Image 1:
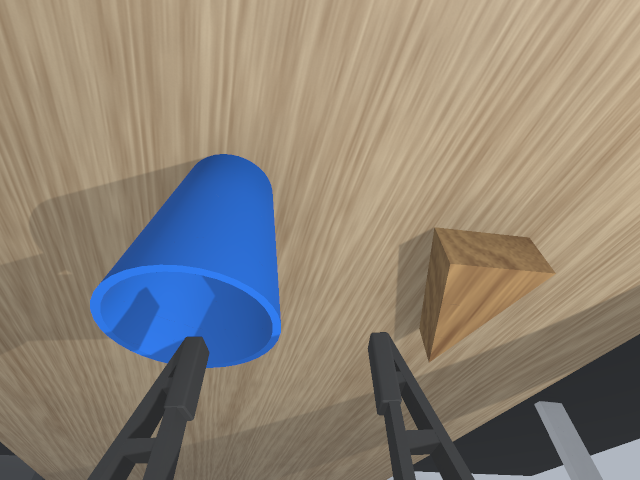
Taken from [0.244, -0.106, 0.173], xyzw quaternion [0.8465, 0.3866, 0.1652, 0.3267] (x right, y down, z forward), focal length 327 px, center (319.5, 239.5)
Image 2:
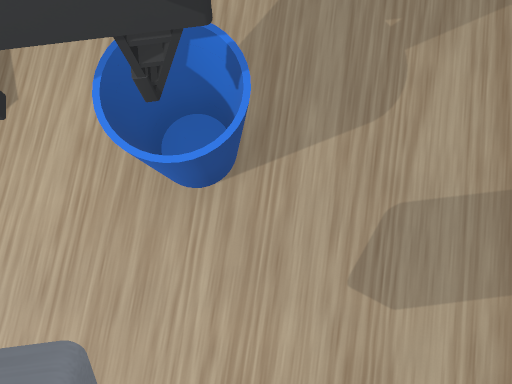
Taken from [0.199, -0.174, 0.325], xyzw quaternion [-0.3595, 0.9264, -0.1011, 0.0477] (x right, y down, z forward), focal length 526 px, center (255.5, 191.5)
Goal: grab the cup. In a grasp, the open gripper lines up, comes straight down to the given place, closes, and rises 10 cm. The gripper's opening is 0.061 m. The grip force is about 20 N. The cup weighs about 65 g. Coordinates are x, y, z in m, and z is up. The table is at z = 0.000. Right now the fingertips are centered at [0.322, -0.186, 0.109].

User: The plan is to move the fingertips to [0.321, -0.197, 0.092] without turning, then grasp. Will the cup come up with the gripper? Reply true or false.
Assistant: true

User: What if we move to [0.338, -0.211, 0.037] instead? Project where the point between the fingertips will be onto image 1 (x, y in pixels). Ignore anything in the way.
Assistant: [282, 257]

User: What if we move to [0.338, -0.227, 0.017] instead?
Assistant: [266, 247]
